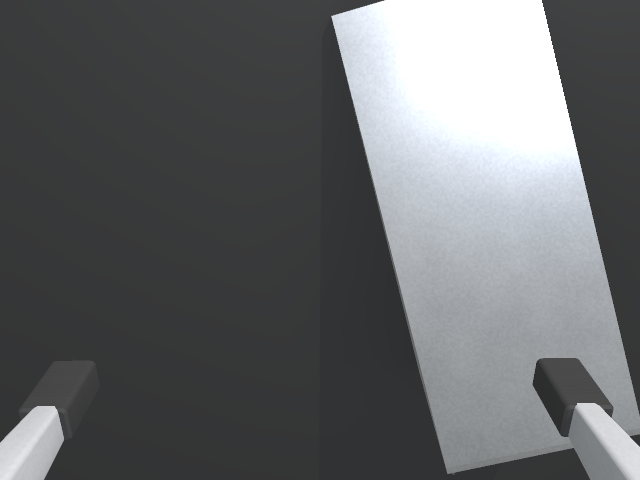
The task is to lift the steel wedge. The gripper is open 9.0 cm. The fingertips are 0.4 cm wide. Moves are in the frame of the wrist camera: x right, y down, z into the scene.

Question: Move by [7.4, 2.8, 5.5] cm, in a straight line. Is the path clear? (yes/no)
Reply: no
